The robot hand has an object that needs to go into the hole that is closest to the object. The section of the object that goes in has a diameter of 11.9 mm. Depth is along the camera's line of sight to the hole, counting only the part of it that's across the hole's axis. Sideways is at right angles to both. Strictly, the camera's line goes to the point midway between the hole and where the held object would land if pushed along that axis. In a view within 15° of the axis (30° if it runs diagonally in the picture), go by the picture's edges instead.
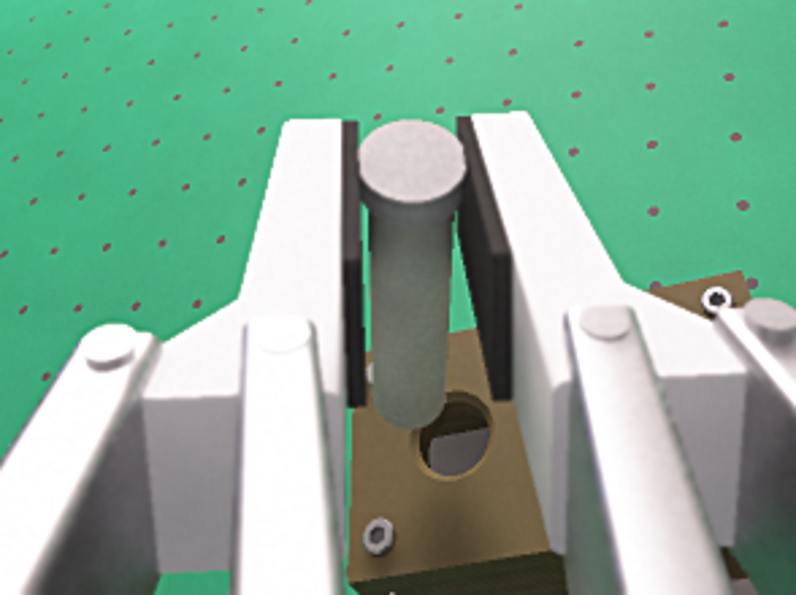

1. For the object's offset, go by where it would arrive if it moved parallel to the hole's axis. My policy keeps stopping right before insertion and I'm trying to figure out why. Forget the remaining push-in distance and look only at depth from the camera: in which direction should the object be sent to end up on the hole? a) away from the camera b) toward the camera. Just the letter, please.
b

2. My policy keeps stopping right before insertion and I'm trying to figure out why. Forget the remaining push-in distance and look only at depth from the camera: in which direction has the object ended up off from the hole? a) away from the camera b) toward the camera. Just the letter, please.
a

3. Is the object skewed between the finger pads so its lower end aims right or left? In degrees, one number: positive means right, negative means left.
0

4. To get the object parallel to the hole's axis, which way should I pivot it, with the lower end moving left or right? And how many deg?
18° right

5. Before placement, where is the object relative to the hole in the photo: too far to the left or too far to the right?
It's too far to the left.

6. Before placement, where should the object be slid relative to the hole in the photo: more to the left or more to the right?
It should be slid more to the right.

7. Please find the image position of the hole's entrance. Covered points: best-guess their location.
x=451, y=434

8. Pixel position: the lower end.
x=409, y=397

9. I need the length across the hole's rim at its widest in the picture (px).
77

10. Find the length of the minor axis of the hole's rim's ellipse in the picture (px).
67

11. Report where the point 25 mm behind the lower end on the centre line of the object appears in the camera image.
x=410, y=304

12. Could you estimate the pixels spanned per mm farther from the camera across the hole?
5.5

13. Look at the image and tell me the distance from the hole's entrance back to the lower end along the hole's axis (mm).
10.3

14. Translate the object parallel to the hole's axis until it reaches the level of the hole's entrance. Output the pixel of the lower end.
x=430, y=427
